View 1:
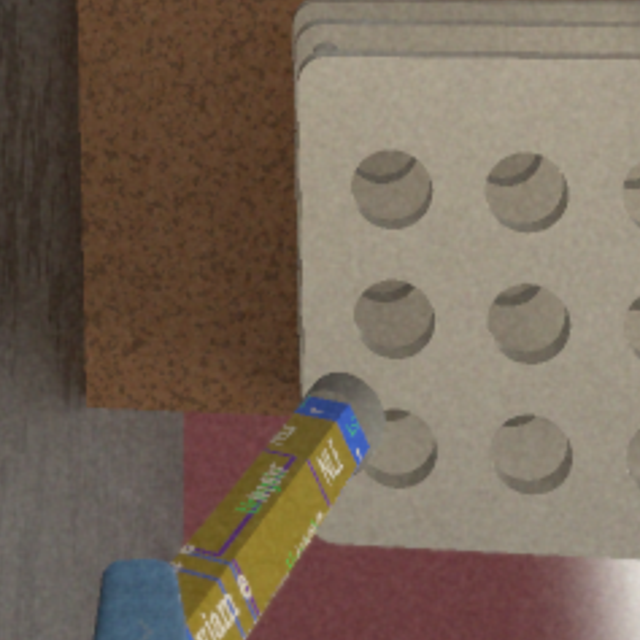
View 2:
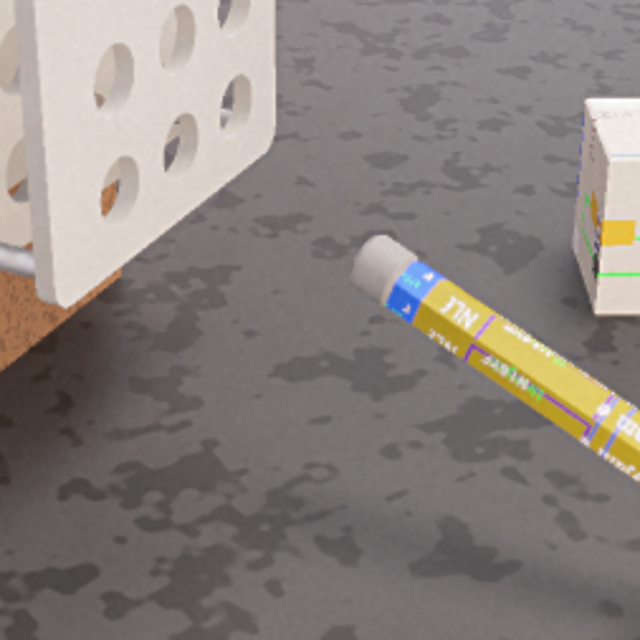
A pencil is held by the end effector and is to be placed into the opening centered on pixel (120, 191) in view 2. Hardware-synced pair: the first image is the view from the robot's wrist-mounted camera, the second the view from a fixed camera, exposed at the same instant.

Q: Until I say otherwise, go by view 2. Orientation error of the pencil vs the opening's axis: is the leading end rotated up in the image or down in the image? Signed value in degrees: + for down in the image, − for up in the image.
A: -20

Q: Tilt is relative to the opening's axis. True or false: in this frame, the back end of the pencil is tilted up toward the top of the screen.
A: False

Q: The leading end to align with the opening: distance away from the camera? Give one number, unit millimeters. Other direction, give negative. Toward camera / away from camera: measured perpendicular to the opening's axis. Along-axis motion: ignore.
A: -18

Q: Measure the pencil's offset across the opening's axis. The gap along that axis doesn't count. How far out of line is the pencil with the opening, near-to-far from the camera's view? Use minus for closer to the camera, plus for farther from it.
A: +18 mm

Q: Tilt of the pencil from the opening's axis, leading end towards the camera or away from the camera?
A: towards

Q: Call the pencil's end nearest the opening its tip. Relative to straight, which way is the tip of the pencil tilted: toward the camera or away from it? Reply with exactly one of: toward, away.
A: toward

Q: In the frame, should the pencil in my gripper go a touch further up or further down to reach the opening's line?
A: up
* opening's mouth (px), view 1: (391, 189)
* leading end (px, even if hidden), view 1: (347, 411)
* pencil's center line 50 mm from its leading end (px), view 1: (211, 596)
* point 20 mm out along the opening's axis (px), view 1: (404, 240)
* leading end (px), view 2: (363, 256)
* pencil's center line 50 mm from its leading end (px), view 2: (595, 415)
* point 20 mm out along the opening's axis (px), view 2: (217, 214)
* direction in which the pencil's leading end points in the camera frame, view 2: [-0.78, -0.55, 0.30]
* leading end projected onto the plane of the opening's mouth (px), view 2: (164, 208)
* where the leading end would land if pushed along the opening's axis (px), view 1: (331, 275)
